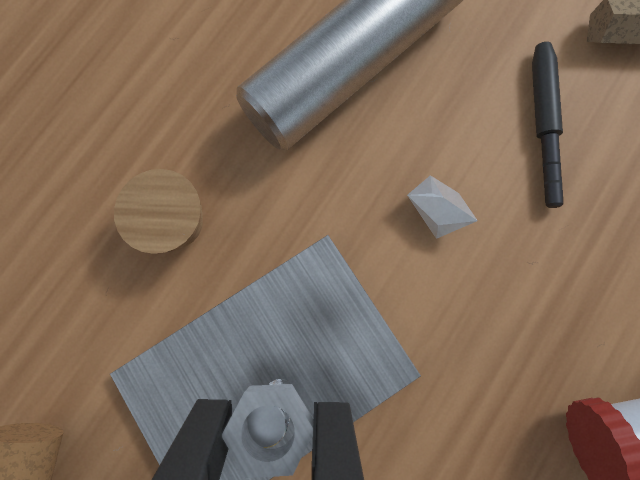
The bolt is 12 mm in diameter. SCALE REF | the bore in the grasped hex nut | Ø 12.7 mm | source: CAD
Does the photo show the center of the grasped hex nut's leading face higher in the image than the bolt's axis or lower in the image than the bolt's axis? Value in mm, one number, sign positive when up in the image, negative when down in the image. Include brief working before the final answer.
Leading end at [271, 422], bolt at [265, 425]
Gap along the axis ≈ 3.0 mm
Pushed straight on, it lands at [273, 420]
Its miss has a component of 5.4 px up in the image
Scale that way ≈ 3.94 px/mm
Offset = 5.4 / 3.94 = 1.4 mm
Final answer: 1.4

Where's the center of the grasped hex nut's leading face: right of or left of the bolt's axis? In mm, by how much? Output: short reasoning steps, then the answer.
Leading end at [271, 422], bolt at [265, 425]
Gap along the axis ≈ 3.0 mm
Pushed straight on, it lands at [273, 420]
Its miss has a component of 8.0 px right
Scale that way ≈ 3.73 px/mm
Offset = 8.0 / 3.73 = 2.1 mm
Final answer: Right, 2.1 mm
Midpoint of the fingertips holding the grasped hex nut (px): [273, 417]
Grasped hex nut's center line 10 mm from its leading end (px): [268, 433]
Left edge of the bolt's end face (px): [243, 425]
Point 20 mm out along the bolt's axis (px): [253, 448]
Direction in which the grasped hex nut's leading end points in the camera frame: [-0.02, 0.17, 0.98]
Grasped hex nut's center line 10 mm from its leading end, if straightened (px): [267, 433]
